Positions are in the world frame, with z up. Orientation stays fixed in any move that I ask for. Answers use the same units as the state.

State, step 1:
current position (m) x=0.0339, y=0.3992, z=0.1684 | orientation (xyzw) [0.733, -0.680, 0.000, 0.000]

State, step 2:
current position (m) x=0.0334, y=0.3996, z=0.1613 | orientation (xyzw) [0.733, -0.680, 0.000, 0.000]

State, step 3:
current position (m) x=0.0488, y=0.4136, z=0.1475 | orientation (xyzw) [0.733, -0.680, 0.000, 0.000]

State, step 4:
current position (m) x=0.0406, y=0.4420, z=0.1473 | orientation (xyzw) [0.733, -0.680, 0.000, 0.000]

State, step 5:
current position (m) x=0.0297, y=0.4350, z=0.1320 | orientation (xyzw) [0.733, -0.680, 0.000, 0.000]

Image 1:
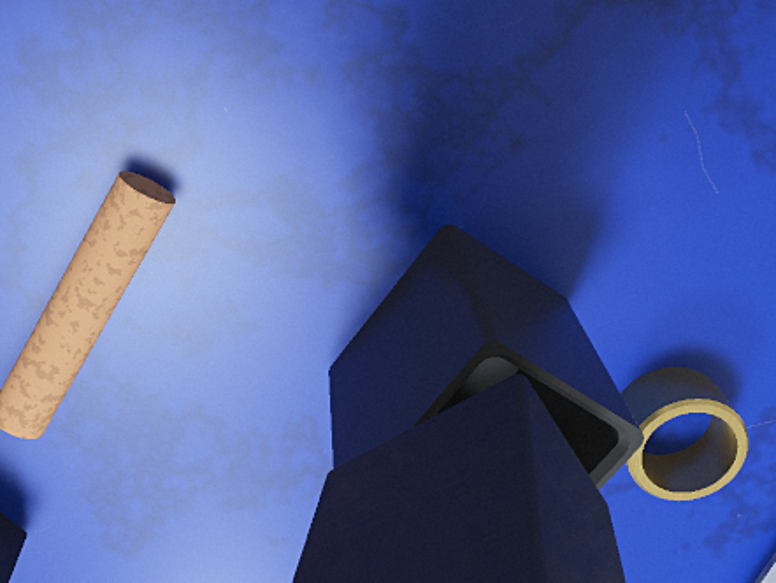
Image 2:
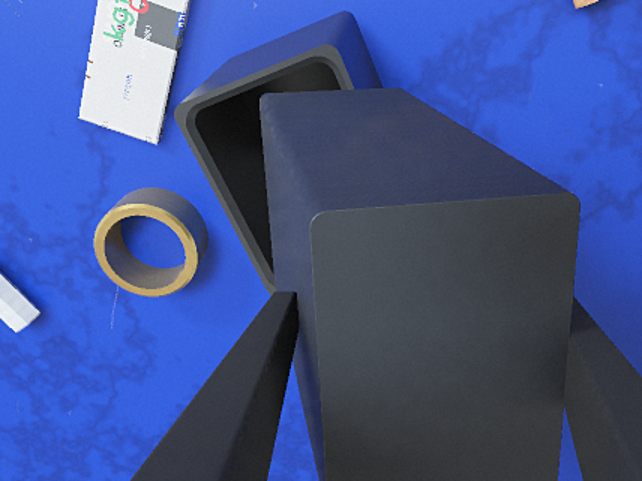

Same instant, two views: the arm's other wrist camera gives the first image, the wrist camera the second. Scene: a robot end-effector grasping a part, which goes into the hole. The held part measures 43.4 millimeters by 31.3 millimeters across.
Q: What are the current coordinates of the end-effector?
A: x=0.0297, y=0.4350, z=0.1320

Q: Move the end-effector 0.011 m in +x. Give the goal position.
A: x=0.0407, y=0.4350, z=0.1320

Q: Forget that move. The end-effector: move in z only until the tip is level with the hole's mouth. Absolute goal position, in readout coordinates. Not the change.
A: x=0.0297, y=0.4350, z=0.1202
